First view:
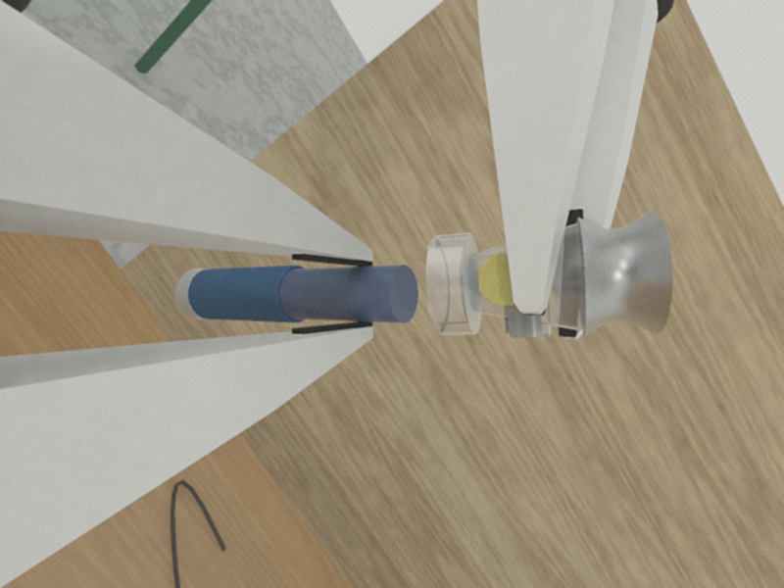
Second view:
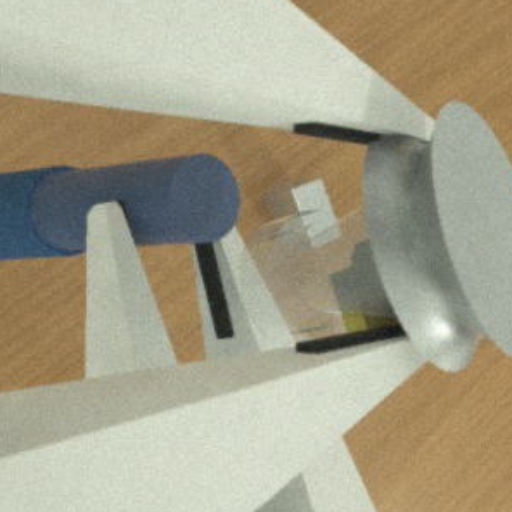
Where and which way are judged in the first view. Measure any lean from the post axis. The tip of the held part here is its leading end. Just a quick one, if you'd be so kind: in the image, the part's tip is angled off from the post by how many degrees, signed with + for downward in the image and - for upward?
+3°

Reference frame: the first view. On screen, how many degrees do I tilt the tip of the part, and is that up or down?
3°, up

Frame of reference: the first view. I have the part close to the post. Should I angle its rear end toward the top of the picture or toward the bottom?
Bottom

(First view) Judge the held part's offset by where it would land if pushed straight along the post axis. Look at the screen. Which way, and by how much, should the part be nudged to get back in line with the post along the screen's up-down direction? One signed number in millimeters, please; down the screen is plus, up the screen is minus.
+2.1 mm

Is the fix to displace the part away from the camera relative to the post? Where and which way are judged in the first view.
Yes

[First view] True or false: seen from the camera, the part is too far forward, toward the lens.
True

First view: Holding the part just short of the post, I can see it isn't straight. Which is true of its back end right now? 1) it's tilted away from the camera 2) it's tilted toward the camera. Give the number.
1

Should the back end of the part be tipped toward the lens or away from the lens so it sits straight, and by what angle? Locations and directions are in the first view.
Toward the lens, 10°

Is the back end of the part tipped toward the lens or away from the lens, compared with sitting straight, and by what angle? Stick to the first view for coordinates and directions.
Away from the lens, 10°
